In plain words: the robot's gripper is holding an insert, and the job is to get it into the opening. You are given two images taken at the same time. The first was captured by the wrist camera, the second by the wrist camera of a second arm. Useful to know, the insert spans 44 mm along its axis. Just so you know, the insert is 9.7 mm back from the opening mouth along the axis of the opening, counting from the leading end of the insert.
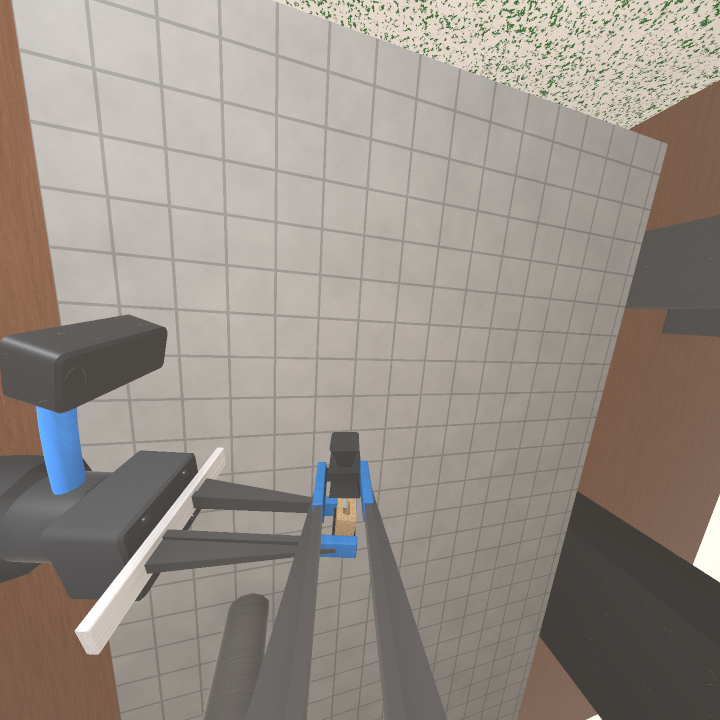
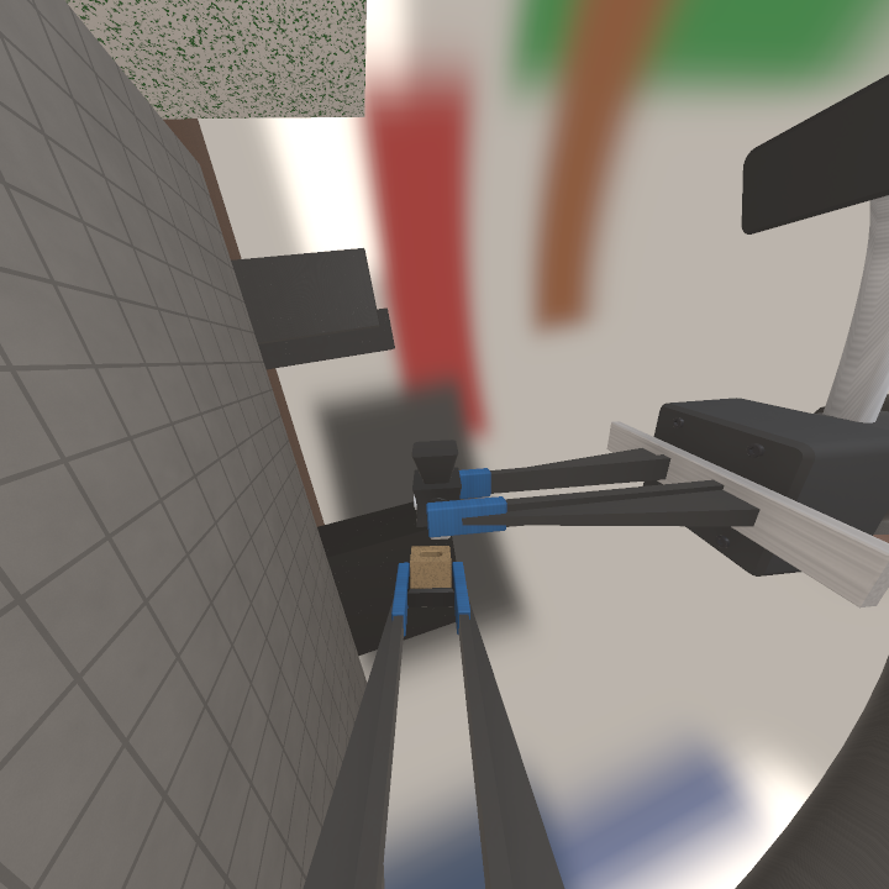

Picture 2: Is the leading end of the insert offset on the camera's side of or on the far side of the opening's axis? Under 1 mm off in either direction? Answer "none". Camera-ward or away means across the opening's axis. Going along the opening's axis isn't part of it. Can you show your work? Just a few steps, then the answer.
Picture 2: tip at (440, 537), opening at (430, 553)
Picture 1: tip at (345, 501), opening at (346, 506)
Let g be the gap along the axis, d the offset away from picture 2's camera, and s the offset to the right in picture 2
s ≈ 4.5 mm
In picture 2 it looks 6.9 mm out along the axis: 0.82 g + 0.57 d - 0.01 s = 6.9
In picture 1 it looks -1.4 mm across the axis (right is positive): 0.99 d + 0.1 s = -1.4
Solving: g = 9.8 mm, d = -1.9 mm
Answer: camera's side

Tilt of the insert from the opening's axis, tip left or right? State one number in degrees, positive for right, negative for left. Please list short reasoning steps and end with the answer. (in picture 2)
Tip at (440, 537)
30 mm back along its center line: (436, 478)
If it were straight, that would be at (440, 474)
The difference has a component of 3.9 px left
At about 2.37 px/mm, that's 3.9 / 2.37 = 1.6 mm
Its back end leans asin(1.6 / 30) = 3° that way, so its tip points right
Answer: +3

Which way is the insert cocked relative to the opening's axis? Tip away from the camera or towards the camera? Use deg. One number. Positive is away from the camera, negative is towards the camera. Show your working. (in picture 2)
Tip at (440, 537)
30 mm back along its center line: (436, 478)
If it were straight, that would be at (440, 474)
The difference has a component of 3.1 px towards the camera
At about 0.84 px/mm, that's 3.1 / 0.84 = 3.7 mm
Its back end leans asin(3.7 / 30) = 7° that way, so its tip points away from the camera
Answer: +7

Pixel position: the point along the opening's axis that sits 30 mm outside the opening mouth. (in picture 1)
(352, 470)

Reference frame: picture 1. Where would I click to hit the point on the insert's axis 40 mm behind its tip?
(344, 446)

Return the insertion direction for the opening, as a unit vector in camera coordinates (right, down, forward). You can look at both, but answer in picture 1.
[-0.13, 0.94, 0.33]

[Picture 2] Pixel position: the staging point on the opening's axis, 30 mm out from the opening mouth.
(430, 493)

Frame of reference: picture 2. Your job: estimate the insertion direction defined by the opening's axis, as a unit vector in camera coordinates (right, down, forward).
[0.00, 0.97, 0.24]

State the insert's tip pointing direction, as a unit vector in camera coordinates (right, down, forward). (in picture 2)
[0.05, 0.93, 0.36]

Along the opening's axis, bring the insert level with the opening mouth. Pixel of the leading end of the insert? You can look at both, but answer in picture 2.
(440, 555)

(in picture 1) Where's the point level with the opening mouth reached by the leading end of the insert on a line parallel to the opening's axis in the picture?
(343, 513)
